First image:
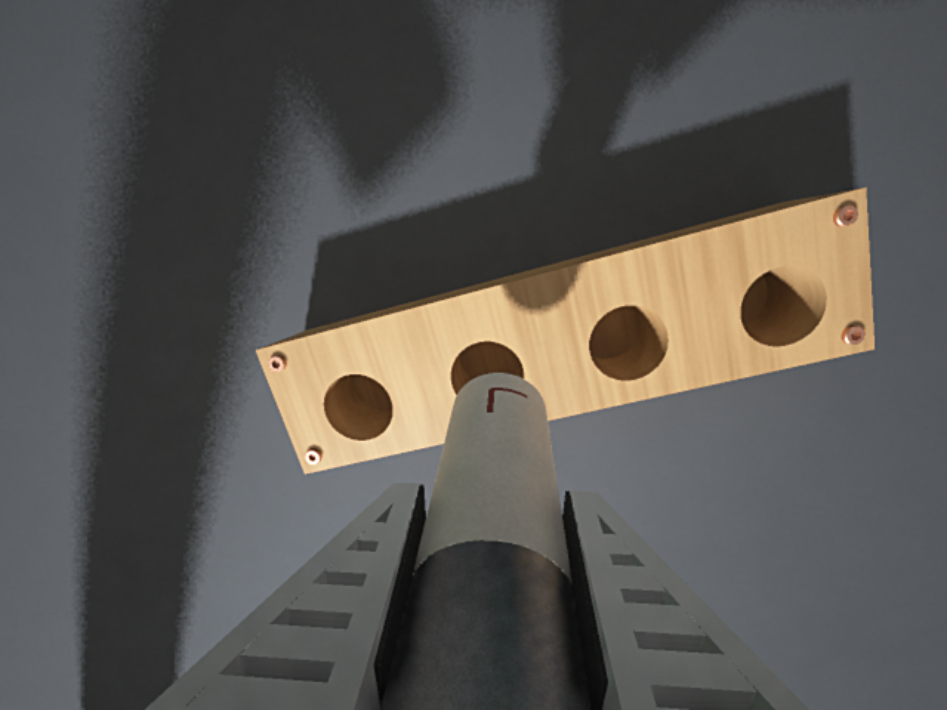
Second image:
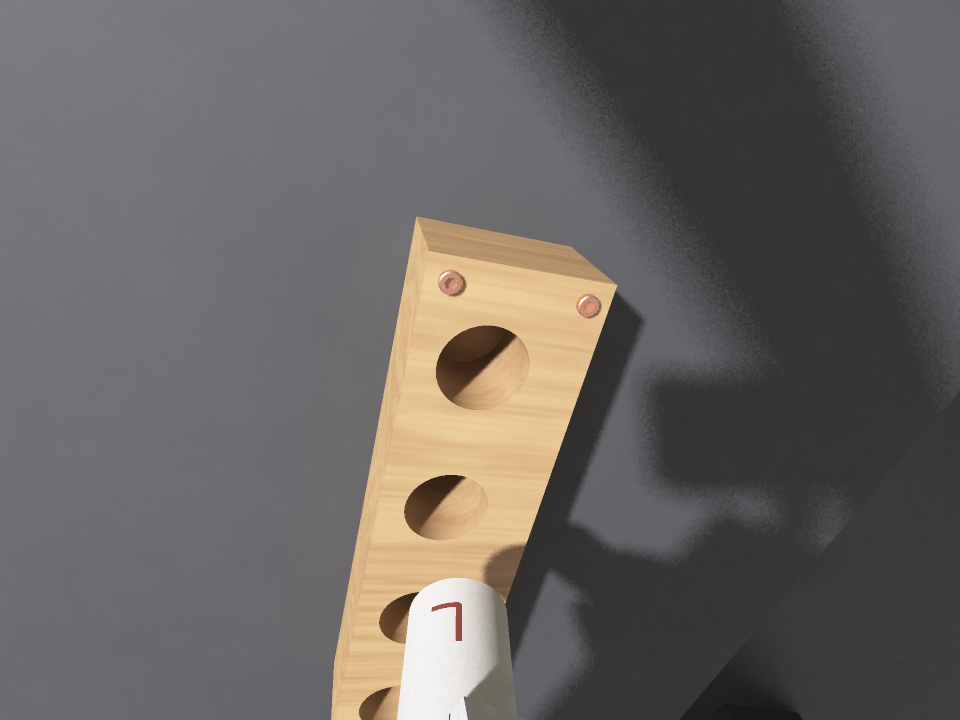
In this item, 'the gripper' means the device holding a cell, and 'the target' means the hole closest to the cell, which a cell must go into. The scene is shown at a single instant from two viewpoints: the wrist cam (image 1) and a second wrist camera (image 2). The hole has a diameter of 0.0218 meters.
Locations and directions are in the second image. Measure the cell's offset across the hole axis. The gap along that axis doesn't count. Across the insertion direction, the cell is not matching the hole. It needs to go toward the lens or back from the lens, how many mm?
Toward the lens, 3 mm.
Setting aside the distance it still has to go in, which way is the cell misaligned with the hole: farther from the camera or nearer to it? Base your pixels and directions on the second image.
Farther
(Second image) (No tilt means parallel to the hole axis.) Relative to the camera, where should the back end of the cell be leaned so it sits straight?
Away from the camera
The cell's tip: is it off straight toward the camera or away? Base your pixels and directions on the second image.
Away, by 6°.
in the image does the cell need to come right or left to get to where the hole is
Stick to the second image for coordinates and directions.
right
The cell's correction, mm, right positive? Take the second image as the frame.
2 mm
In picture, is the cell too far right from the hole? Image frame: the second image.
No
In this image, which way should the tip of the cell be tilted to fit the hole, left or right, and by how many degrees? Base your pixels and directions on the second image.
Left, 8 degrees
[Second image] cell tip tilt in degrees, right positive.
8
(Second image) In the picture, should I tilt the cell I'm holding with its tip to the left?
Yes
